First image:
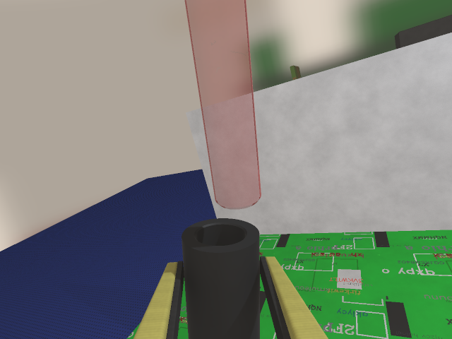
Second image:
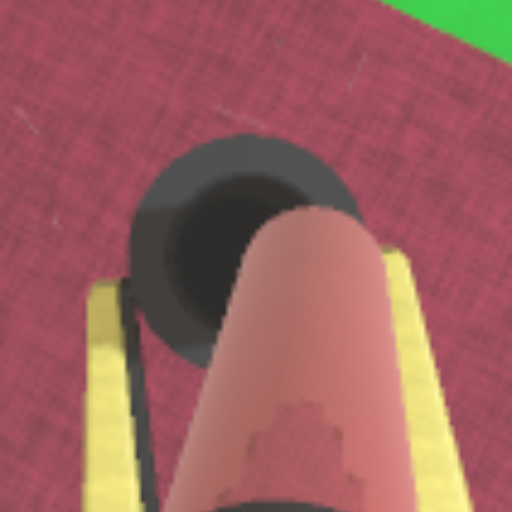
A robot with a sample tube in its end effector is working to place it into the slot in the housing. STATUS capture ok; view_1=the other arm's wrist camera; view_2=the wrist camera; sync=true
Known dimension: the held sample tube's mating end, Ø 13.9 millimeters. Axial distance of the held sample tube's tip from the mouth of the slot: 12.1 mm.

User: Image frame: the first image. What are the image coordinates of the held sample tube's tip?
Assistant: (238, 198)
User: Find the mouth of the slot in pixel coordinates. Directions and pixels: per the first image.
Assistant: (220, 233)
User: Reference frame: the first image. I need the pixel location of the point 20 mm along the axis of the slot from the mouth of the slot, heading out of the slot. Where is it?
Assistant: (218, 171)
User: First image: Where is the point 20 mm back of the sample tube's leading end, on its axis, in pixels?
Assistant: (230, 134)
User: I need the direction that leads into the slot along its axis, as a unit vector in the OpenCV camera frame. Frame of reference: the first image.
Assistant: [0.03, 0.98, 0.20]
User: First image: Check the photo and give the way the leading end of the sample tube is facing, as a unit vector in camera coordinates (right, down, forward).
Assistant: [0.12, 0.92, 0.36]
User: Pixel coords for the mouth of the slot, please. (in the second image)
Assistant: (248, 254)
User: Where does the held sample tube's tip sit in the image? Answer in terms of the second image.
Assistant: (313, 277)
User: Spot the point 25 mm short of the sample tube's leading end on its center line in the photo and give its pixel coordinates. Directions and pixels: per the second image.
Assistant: (308, 334)
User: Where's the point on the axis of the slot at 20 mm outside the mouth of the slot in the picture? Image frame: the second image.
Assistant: (254, 252)
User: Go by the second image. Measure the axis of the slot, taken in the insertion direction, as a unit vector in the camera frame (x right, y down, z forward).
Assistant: [-0.05, 0.18, 0.98]
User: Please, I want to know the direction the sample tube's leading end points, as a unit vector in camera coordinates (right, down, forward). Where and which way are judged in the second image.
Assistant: [0.04, -0.01, 1.00]
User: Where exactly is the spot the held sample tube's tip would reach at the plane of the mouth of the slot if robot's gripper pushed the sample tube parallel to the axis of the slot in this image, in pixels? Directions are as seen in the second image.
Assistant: (306, 276)
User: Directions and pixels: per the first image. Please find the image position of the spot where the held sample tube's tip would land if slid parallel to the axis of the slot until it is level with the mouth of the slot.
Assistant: (239, 236)
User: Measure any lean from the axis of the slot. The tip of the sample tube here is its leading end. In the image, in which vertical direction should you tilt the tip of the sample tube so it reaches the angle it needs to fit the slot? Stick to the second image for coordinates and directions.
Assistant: Down
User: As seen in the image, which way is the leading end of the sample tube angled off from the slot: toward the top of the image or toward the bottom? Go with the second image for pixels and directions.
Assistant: top
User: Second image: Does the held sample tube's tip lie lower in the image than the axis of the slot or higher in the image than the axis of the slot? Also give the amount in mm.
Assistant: 2.2 mm lower
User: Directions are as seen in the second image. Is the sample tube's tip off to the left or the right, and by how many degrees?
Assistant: The right, 5°
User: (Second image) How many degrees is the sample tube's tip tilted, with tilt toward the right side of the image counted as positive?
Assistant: 5°
